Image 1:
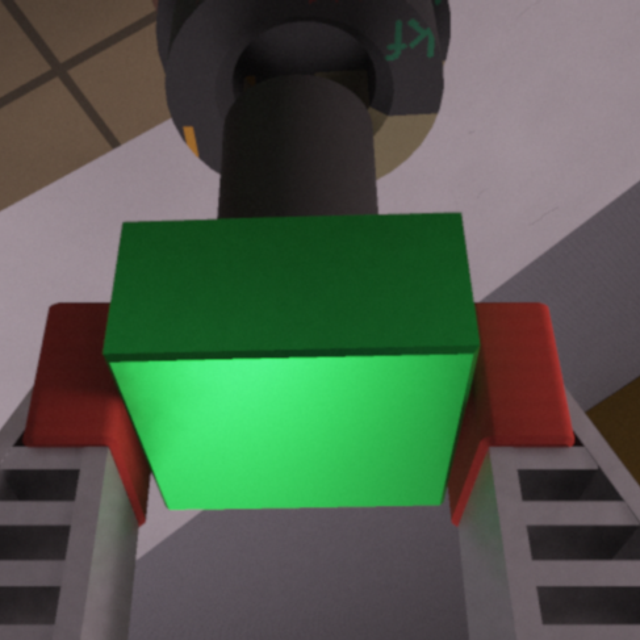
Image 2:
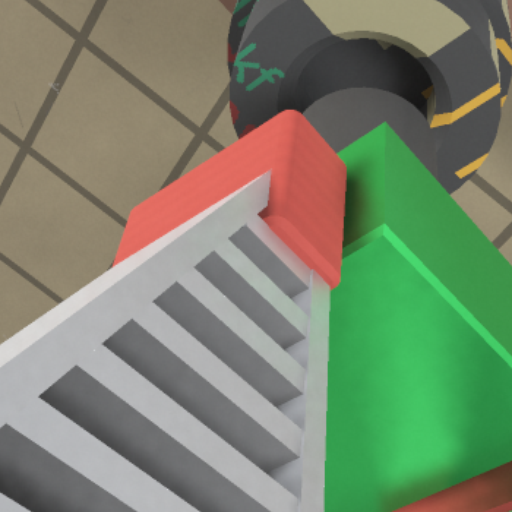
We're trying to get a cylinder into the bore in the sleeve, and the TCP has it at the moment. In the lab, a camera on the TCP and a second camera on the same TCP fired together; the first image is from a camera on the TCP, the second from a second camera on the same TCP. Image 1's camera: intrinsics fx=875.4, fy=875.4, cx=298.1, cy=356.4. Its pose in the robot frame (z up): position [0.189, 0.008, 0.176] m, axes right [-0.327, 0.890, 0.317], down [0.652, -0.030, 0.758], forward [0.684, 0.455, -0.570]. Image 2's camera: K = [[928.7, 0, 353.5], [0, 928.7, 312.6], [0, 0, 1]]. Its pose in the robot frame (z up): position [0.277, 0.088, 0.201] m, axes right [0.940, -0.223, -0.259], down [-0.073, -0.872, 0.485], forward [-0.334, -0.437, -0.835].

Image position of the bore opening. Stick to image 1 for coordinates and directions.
(304, 96)
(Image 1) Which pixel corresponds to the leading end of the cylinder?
(298, 135)
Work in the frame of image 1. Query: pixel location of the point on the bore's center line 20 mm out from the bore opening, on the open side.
(306, 212)
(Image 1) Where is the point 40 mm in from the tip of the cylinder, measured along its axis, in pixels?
(298, 436)
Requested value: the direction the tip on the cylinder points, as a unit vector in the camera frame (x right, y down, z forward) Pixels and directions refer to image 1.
[0.00, -0.83, 0.55]
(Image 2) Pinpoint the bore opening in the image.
(364, 111)
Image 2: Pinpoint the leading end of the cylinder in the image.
(362, 152)
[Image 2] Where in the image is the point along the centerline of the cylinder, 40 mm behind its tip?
(352, 405)
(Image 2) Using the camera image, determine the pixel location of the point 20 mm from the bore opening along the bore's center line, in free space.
(353, 210)
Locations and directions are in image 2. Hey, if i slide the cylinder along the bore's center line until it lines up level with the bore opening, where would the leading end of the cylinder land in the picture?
(366, 117)
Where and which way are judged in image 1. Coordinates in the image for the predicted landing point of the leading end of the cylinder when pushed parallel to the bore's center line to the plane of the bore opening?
(297, 94)
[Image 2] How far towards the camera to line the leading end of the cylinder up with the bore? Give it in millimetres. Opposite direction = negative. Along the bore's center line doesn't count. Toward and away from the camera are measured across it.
0.8
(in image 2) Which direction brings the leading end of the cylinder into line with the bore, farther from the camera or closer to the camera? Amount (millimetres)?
Closer, 0.8 mm
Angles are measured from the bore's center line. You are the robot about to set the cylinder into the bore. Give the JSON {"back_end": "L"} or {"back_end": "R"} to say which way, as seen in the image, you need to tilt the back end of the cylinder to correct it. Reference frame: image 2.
{"back_end": "L"}
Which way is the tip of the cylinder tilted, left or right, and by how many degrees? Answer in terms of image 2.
Left, 2 degrees
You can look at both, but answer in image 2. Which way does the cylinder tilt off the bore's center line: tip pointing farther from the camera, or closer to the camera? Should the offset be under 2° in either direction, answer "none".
none
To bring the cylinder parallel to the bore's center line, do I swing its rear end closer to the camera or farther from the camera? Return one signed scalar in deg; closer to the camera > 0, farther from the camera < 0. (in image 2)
-1
